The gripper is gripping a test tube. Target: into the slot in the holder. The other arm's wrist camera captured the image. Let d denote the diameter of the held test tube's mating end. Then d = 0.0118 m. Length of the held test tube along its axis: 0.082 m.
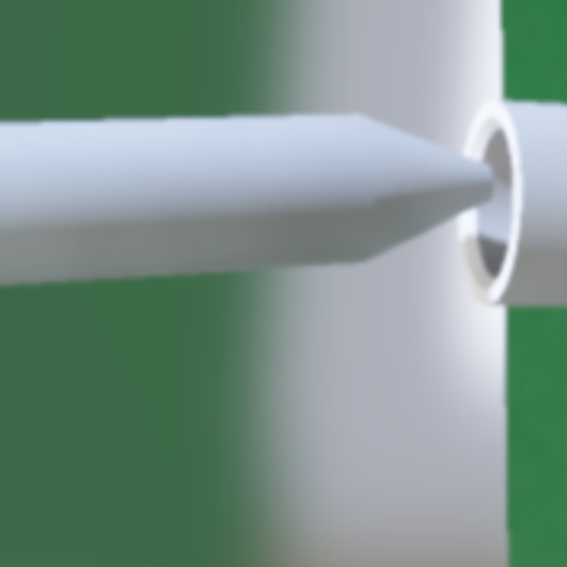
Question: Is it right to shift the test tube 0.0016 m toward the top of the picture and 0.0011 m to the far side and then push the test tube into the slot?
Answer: Not yet. That move goes the wrong way. Swing the test tube's rear end 5° toward the top of the picture and 2° to the near side, pivoting on its tip. Shift the test tube 0.0016 m toward the bottom of the picture and 0.0011 m to the far side. Then guide it straight in.

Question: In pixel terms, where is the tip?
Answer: (488, 182)

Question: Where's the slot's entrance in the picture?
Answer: (487, 202)

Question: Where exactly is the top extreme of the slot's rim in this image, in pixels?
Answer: (490, 127)

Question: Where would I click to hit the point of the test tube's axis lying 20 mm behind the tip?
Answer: (238, 193)

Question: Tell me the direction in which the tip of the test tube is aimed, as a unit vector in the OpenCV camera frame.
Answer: [0.95, -0.02, 0.31]

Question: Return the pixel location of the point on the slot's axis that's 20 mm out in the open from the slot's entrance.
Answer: (240, 194)

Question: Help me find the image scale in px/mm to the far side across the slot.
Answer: 3.6

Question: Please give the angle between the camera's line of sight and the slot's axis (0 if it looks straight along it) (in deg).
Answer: 73

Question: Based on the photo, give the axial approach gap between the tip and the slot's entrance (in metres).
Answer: 0.0003

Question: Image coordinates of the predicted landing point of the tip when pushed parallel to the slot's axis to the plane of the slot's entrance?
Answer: (492, 183)
